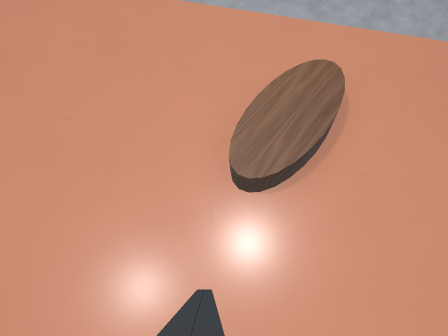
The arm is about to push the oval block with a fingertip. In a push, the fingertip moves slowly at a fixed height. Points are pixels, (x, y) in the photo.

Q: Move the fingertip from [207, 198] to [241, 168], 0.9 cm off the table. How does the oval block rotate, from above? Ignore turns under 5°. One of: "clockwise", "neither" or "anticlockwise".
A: neither
